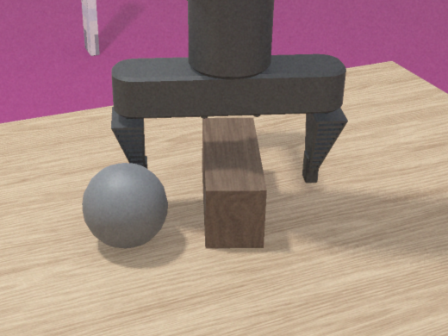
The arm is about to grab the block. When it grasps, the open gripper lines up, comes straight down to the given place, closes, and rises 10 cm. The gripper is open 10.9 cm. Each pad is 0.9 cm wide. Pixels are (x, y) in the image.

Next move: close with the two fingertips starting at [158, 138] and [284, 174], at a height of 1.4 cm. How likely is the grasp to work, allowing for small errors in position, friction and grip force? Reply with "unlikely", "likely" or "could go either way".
could go either way
